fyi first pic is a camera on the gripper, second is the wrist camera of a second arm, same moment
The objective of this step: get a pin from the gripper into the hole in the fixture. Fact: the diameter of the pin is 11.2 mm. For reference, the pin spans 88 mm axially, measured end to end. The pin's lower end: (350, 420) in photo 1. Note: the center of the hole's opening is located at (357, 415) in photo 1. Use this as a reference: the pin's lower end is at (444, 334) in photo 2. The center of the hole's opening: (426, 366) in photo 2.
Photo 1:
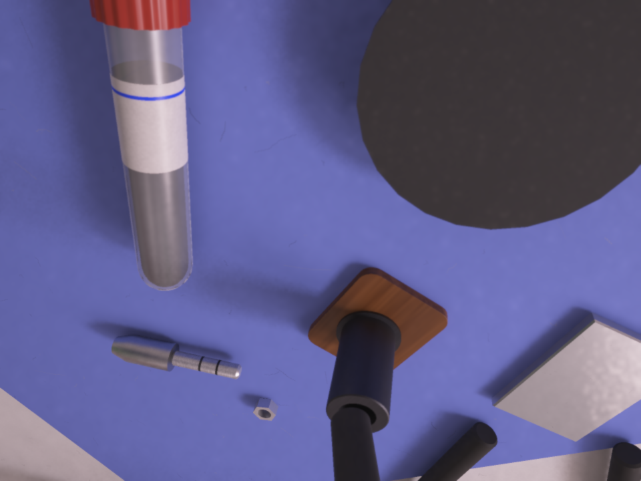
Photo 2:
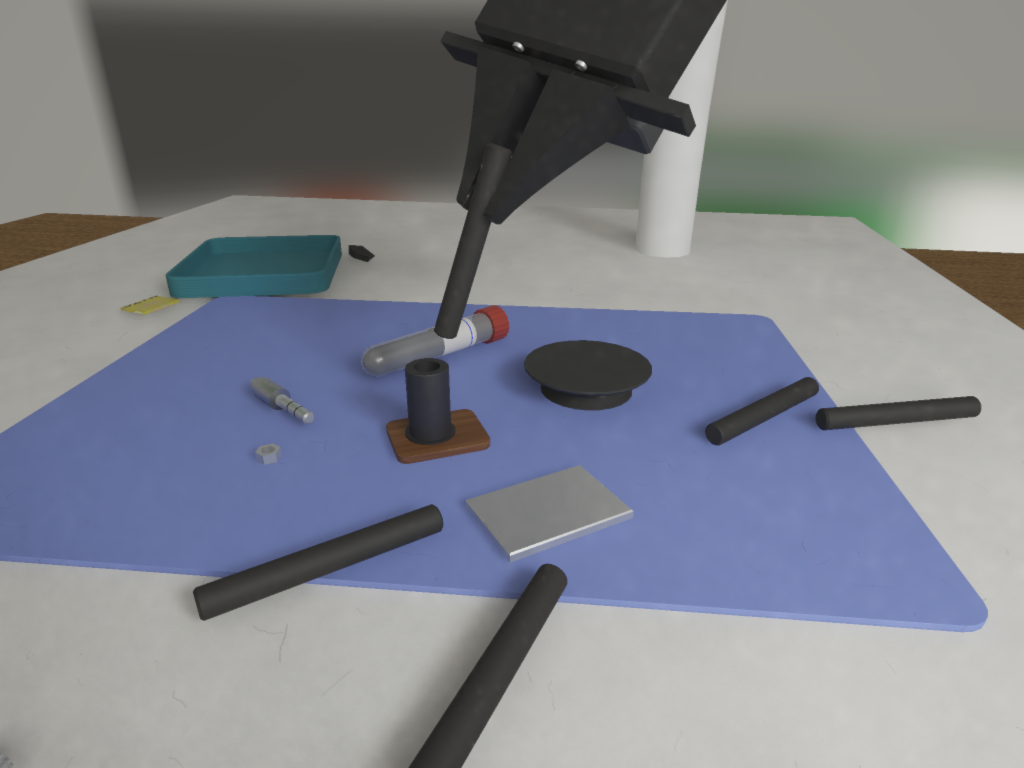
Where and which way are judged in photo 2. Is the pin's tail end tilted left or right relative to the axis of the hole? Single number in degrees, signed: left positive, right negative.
-18
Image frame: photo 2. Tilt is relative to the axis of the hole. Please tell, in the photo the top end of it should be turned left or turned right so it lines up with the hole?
left
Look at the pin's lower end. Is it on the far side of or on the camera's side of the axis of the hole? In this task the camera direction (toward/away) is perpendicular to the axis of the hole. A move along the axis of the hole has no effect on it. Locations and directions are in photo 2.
Far side
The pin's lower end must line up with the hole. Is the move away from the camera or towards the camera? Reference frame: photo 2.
Towards
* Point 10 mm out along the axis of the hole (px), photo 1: (352, 444)
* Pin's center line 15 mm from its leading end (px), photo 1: (355, 464)
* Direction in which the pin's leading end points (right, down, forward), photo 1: [-0.03, -0.40, 0.92]
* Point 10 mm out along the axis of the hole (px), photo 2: (425, 346)
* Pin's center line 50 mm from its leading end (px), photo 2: (474, 233)
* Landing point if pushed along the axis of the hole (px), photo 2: (445, 356)
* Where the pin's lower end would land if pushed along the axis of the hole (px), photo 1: (355, 387)
